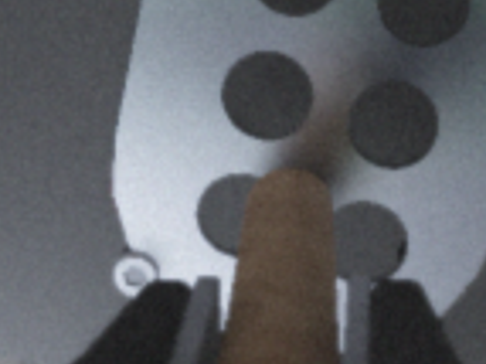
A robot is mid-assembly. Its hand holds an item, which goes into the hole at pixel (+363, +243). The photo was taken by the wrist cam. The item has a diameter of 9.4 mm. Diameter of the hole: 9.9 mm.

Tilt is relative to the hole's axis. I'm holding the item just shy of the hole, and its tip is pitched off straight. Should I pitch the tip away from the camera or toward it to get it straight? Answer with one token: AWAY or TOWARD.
TOWARD
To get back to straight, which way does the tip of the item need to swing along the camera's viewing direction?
Toward the camera
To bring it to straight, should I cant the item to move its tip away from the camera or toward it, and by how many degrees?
Tip toward the camera, 2.6°
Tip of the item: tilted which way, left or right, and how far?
2.5° to the left
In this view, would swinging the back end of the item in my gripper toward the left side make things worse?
No
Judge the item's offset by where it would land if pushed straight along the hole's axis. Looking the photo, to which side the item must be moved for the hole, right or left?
Right
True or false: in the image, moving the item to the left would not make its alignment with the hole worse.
False
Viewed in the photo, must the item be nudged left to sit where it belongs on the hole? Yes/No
No
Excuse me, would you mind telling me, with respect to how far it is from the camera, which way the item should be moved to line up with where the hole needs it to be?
Farther from the camera
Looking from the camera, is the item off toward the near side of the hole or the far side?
Near side
